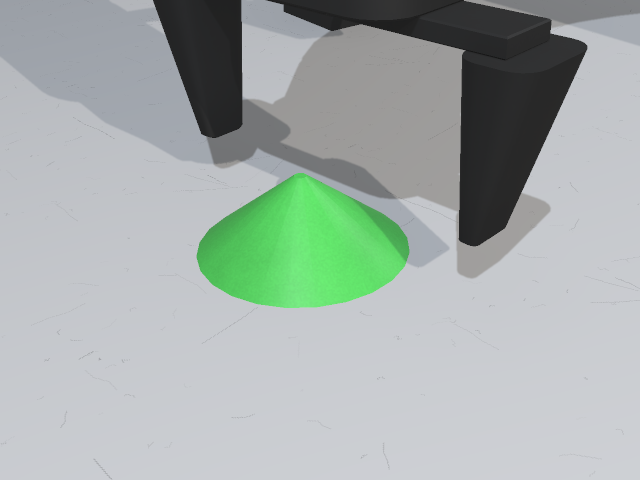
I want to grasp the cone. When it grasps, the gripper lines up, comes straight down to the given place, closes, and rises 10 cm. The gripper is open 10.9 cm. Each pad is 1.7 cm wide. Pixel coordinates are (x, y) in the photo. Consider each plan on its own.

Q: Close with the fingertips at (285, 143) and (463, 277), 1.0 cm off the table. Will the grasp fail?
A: Yes

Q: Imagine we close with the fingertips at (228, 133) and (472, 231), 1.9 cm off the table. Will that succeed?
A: No.
